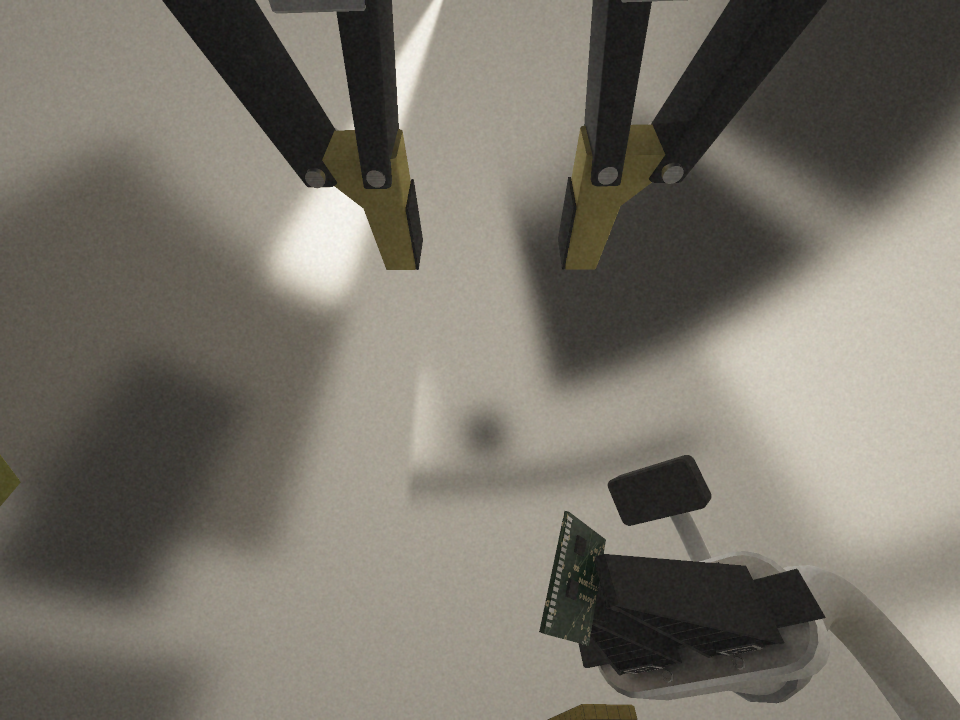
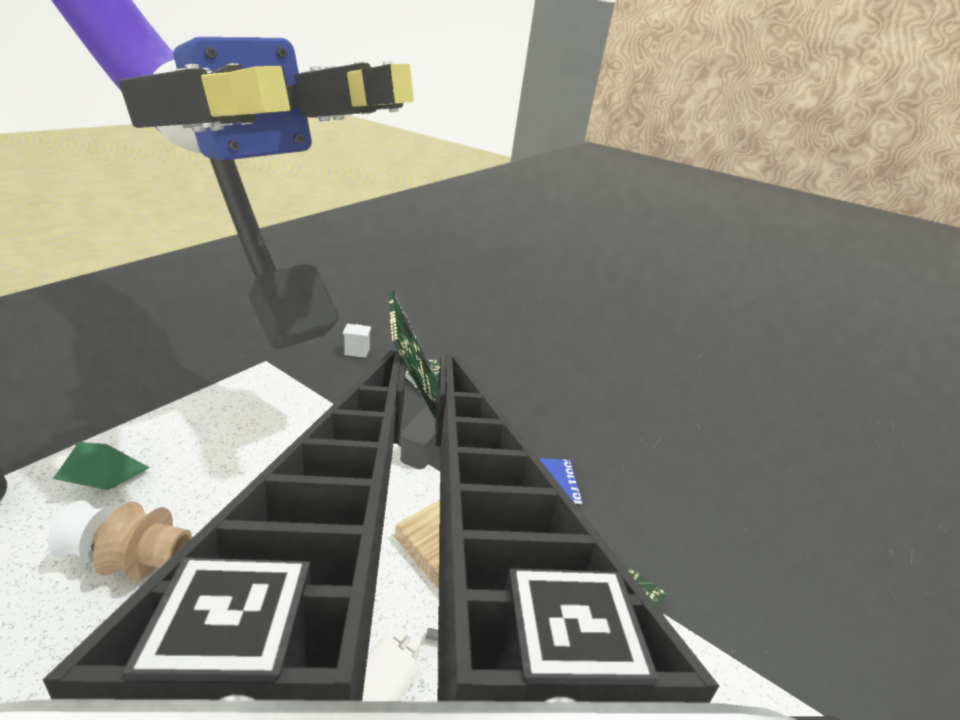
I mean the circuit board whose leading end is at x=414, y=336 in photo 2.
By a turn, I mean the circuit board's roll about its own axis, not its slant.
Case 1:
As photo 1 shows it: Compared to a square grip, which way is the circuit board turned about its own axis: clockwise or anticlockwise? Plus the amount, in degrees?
28.0° clockwise
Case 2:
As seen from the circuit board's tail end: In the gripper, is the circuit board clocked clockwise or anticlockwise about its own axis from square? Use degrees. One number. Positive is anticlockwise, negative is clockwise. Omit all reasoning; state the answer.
28.0
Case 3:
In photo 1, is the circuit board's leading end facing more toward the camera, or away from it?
Toward
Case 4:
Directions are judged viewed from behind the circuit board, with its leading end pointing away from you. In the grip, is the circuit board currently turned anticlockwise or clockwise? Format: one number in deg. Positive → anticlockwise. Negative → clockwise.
28.0
